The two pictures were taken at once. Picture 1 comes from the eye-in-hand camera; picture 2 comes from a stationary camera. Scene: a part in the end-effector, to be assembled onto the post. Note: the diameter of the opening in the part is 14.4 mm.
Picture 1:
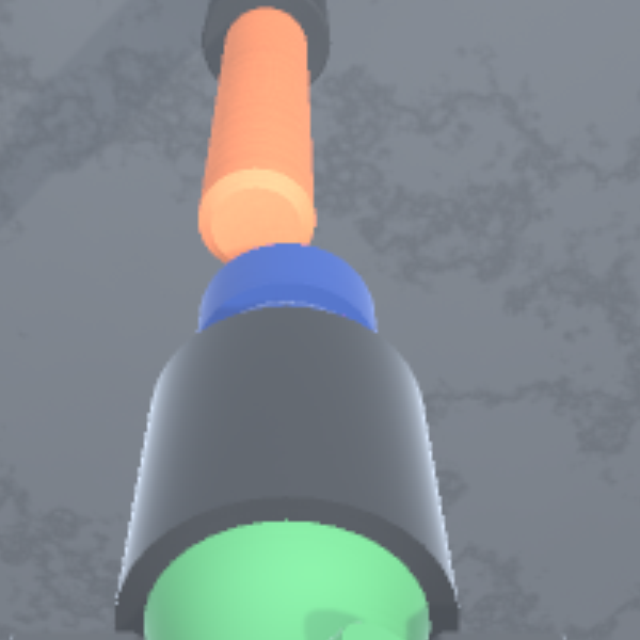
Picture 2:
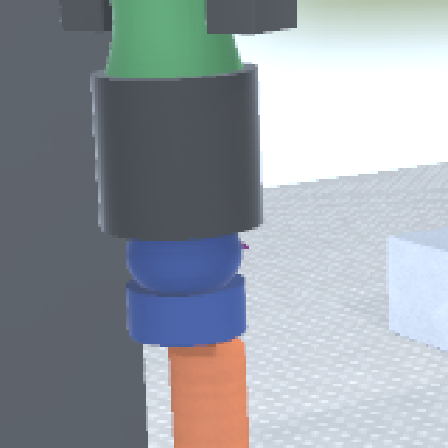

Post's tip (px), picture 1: (256, 227)
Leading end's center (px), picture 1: (287, 317)
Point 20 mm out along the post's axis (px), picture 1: (250, 325)
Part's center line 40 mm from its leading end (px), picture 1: (286, 585)
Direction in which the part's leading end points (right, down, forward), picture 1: [0.00, -0.43, 0.90]
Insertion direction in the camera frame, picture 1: [0.00, -0.43, 0.90]
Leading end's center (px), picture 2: (187, 331)
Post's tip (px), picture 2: (206, 338)
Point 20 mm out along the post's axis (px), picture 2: (200, 227)
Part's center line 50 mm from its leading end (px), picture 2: (172, 37)
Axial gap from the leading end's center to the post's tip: 3.9 mm
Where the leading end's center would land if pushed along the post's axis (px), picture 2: (189, 353)
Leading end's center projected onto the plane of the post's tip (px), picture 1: (287, 299)
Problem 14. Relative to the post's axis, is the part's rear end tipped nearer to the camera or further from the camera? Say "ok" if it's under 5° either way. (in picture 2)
ok
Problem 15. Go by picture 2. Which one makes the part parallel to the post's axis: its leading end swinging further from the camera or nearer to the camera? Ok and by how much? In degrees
0°
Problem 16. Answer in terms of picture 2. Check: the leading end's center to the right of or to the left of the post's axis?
Left
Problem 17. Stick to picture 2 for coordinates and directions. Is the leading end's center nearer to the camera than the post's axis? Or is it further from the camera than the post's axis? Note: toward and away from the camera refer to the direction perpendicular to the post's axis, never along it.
Nearer
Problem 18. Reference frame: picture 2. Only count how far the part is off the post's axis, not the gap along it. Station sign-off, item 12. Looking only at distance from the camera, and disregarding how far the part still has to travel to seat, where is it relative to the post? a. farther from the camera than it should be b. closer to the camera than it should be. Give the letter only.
b
